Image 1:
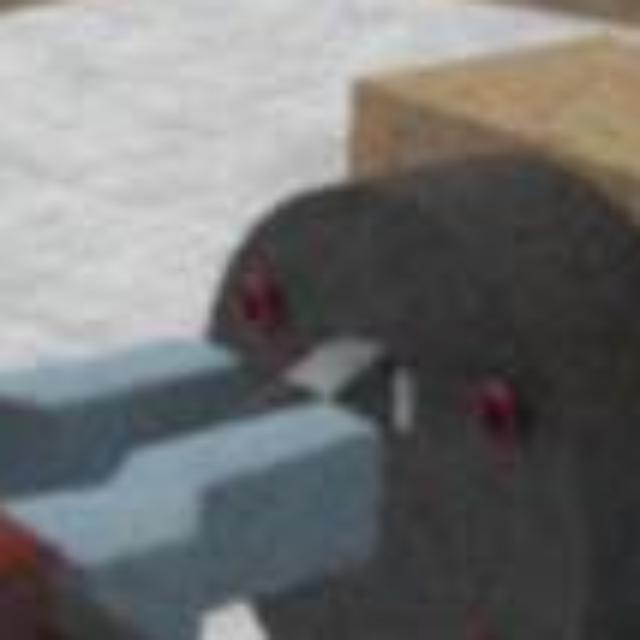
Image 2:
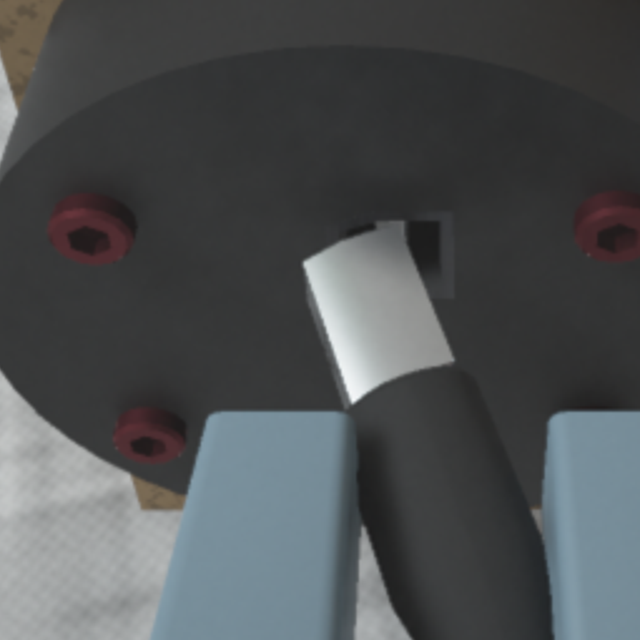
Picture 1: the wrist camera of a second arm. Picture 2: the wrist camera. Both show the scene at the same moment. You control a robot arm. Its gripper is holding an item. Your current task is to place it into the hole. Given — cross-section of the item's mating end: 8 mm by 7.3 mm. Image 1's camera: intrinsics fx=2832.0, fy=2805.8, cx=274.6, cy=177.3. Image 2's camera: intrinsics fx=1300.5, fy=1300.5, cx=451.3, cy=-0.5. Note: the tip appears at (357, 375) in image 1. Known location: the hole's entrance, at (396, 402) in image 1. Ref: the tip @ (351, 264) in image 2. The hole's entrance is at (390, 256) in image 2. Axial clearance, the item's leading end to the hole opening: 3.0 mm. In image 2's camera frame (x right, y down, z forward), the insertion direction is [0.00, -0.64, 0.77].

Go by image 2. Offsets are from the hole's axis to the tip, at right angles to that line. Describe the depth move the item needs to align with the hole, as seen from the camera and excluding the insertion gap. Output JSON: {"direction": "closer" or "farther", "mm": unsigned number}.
{"direction": "farther", "mm": 2.6}
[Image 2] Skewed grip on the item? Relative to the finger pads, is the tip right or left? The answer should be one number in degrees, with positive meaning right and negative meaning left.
-21
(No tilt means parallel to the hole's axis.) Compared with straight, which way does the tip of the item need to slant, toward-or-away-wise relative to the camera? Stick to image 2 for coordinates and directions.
Away from the camera
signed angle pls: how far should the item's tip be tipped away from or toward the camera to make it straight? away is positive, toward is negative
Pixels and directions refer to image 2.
+7°
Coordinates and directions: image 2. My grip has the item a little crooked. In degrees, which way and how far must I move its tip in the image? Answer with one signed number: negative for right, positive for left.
-22°
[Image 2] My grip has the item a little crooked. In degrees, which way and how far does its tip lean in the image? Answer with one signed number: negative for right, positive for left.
22°
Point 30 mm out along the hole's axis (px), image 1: (158, 465)
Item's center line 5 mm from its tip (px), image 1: (332, 395)
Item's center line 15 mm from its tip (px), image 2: (419, 446)
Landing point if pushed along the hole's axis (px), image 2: (353, 232)
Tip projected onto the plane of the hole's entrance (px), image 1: (379, 369)
